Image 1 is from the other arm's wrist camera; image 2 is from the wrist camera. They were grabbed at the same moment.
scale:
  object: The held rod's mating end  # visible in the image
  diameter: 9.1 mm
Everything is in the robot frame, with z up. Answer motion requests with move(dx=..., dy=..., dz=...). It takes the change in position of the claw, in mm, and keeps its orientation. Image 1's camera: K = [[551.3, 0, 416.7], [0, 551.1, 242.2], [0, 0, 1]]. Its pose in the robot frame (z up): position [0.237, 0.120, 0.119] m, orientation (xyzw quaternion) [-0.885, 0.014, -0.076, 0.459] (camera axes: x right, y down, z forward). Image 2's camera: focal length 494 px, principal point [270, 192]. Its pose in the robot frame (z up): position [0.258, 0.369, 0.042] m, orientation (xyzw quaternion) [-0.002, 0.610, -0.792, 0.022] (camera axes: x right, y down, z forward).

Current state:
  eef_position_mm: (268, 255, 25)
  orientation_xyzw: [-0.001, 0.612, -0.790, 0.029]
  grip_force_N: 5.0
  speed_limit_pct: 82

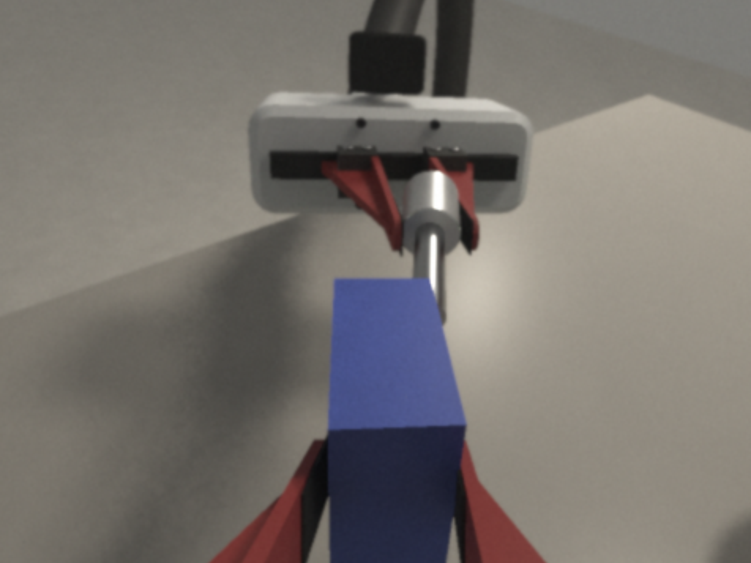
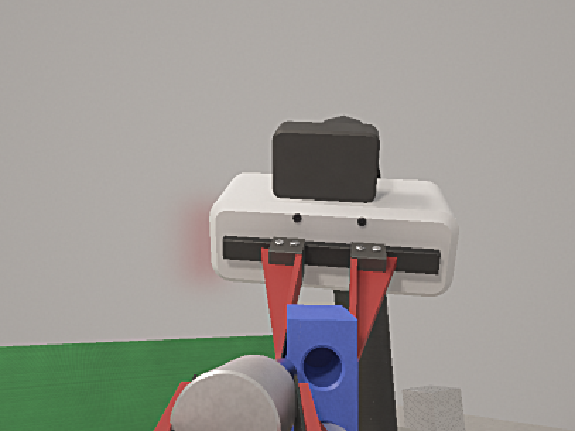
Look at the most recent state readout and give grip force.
5.0 N
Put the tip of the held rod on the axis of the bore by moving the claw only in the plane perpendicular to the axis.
move(dx=-12, dy=0, dz=0)
